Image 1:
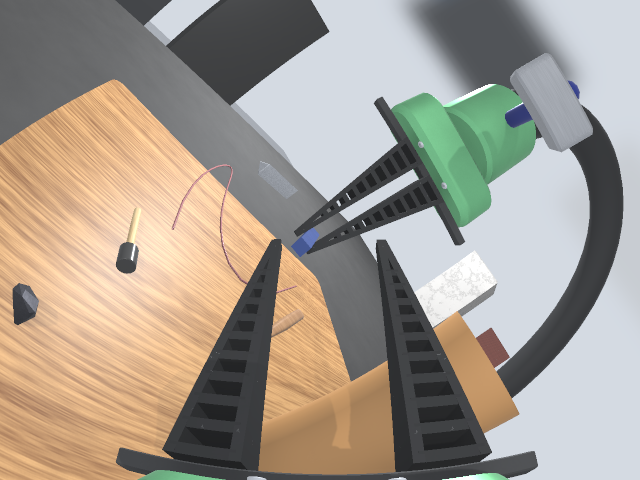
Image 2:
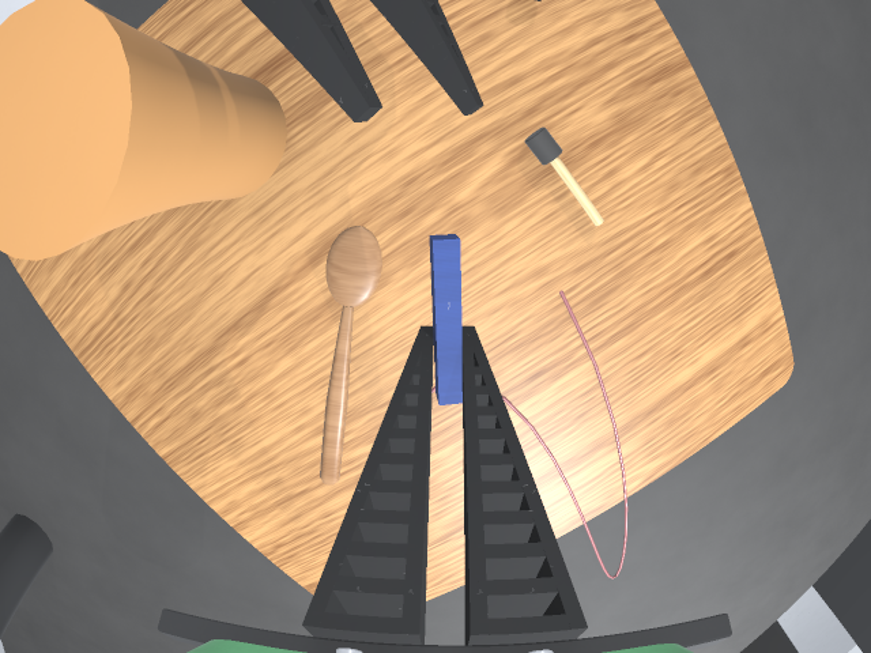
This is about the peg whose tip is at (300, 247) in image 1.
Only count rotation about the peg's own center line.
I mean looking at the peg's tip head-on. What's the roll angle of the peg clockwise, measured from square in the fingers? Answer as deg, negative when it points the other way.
-9

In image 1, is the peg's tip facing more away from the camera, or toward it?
Toward

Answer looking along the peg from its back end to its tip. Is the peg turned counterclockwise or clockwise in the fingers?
Clockwise

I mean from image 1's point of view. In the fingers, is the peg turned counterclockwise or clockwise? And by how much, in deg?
Counterclockwise, 9°

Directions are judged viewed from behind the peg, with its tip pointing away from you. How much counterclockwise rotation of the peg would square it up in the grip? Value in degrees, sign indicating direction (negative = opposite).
9
